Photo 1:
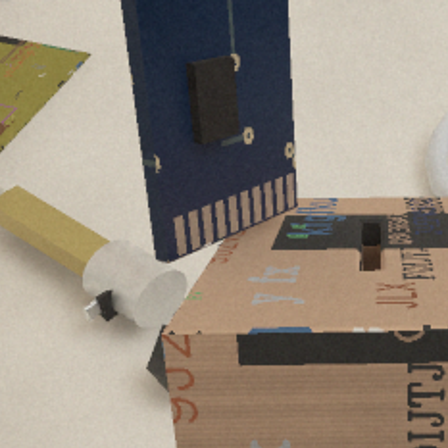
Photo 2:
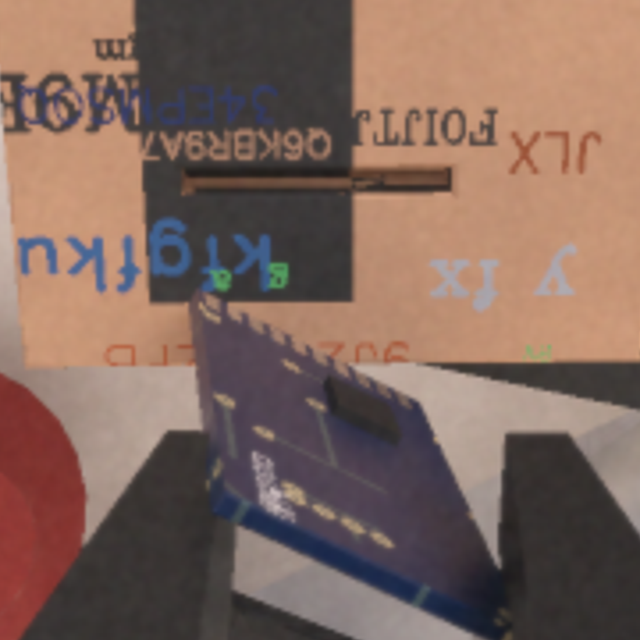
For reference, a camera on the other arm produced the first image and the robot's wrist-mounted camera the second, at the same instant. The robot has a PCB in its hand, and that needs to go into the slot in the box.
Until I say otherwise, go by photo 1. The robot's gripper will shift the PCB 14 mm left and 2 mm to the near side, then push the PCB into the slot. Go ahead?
Not yet. That move goes the wrong way. Swing the PCB's rear end 5.4 deg to the far side, pivoting on its leading end. Turn it 30.2 deg counterclockwise, as seen from its rear end. Move the PCB 14 mm right and 2 mm to the near side. Then guide it straight in.
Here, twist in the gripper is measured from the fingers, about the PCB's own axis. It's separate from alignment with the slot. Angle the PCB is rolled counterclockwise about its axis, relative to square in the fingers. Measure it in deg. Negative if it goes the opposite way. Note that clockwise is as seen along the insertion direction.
-30.1
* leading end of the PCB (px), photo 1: (232, 232)
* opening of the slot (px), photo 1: (370, 242)
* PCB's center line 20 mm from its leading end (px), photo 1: (213, 16)
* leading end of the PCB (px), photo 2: (306, 353)
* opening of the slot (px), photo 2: (316, 182)
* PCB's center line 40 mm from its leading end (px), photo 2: (370, 559)
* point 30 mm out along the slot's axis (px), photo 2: (321, 295)
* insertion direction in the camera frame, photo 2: [-0.04, -0.41, 0.91]
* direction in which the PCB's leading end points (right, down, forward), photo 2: [-0.13, -0.39, 0.91]
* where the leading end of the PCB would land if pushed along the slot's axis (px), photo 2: (306, 350)
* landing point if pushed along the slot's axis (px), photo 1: (233, 241)
